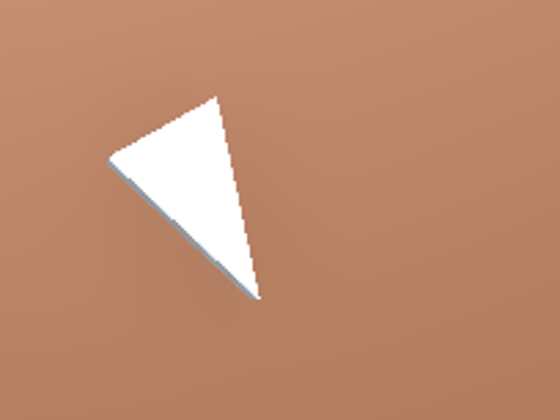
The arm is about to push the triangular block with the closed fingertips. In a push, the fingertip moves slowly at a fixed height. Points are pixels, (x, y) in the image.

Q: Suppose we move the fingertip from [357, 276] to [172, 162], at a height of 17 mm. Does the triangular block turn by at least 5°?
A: No
